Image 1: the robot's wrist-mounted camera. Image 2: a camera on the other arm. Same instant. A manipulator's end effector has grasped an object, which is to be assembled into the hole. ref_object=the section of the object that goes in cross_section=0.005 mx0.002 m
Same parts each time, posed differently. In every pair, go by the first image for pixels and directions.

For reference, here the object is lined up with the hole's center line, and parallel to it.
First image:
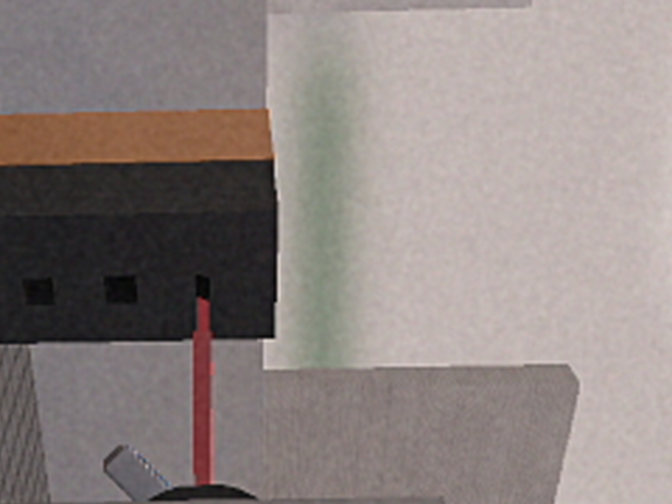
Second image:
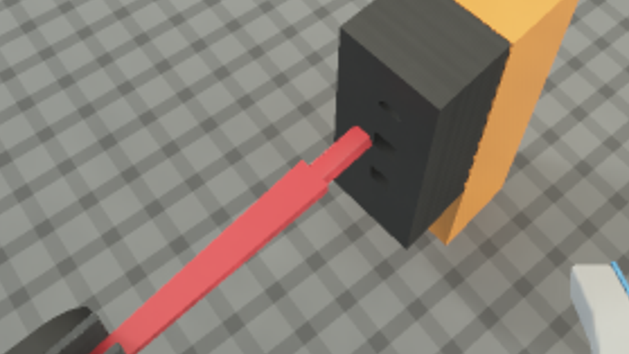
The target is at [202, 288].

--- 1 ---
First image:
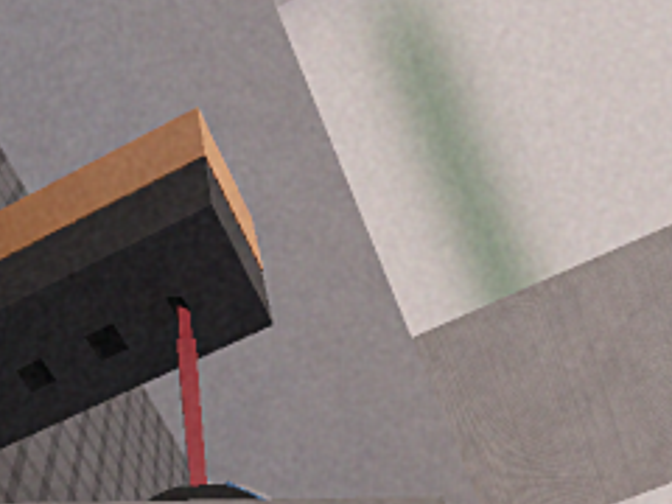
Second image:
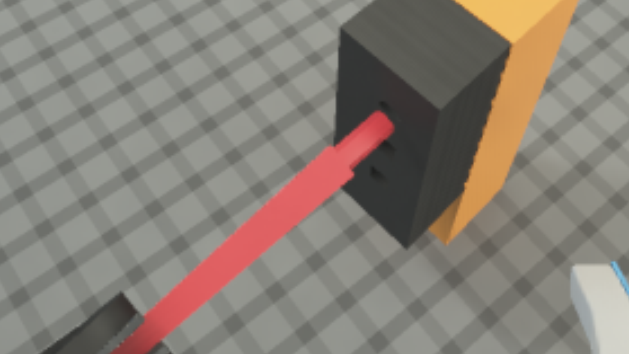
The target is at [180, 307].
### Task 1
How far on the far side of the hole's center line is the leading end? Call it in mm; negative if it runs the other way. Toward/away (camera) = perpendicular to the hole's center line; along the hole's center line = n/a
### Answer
1.0

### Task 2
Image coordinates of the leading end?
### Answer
[183, 318]

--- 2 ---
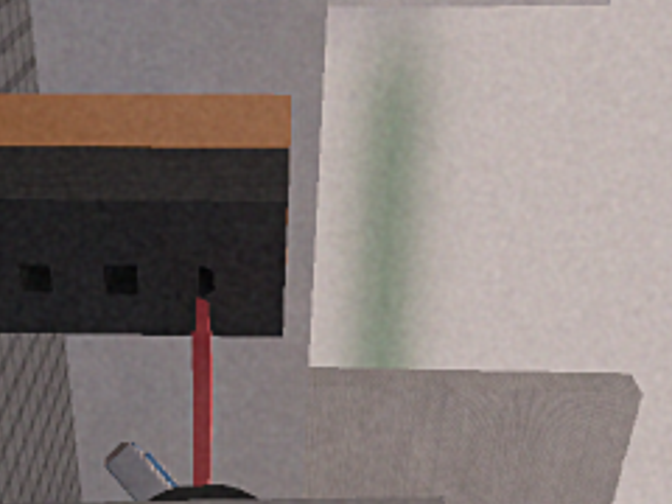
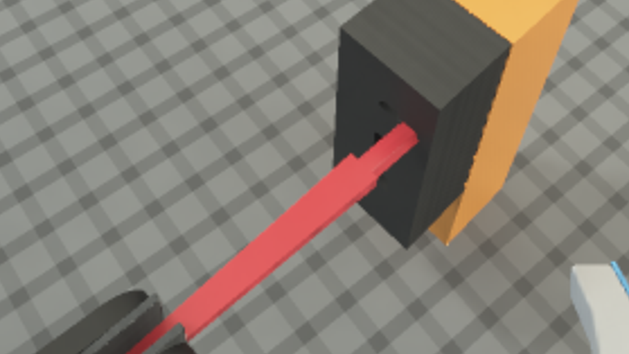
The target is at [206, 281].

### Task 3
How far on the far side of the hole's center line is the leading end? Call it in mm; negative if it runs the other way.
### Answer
5.3

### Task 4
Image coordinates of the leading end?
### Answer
[202, 310]

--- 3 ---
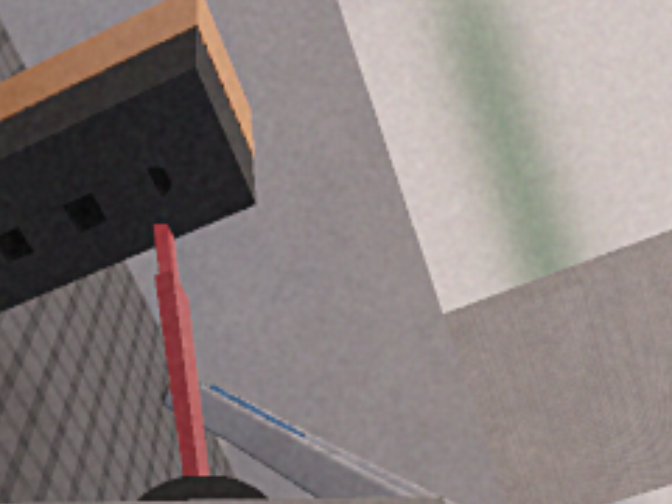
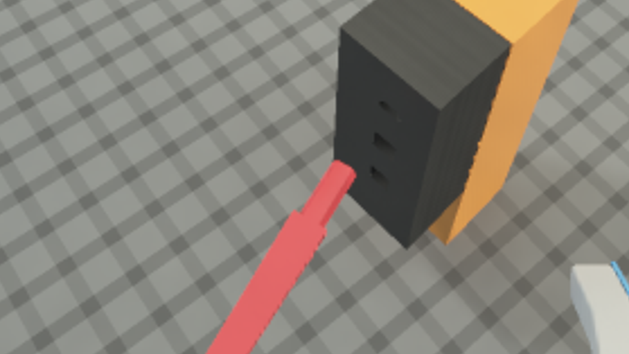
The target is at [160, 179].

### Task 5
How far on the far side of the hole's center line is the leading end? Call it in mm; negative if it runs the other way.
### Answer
2.1

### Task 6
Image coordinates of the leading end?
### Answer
[164, 232]

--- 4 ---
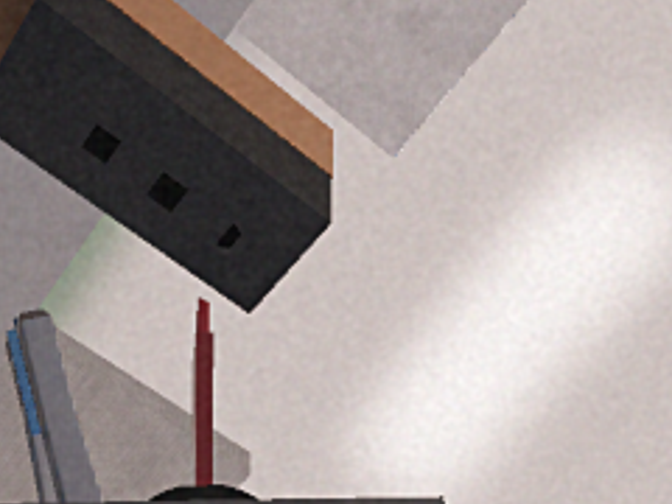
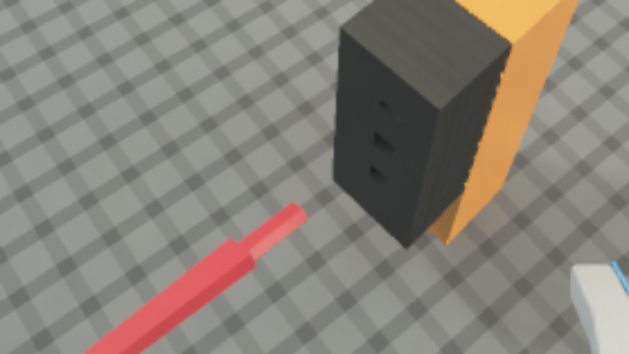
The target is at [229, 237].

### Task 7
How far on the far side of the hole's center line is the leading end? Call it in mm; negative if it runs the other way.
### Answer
1.0

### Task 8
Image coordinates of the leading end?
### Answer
[202, 309]

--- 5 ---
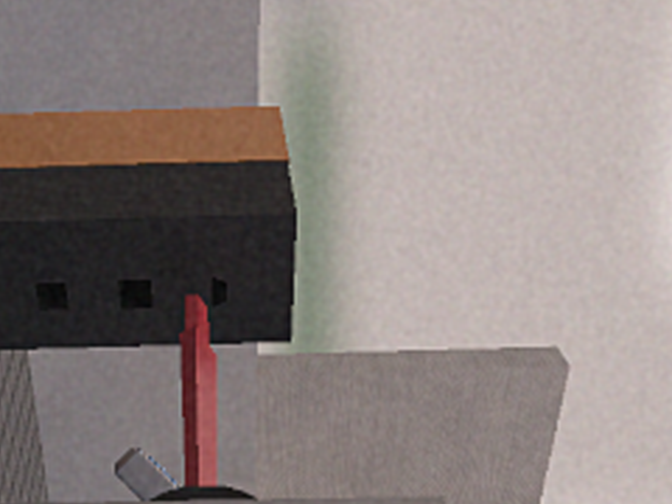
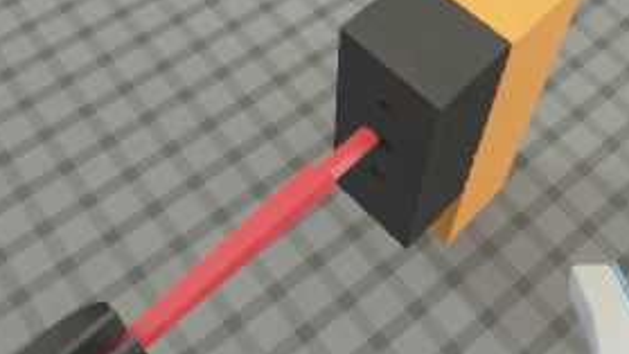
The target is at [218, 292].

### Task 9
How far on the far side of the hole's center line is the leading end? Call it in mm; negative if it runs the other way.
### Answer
-0.6

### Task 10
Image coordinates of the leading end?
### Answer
[197, 304]
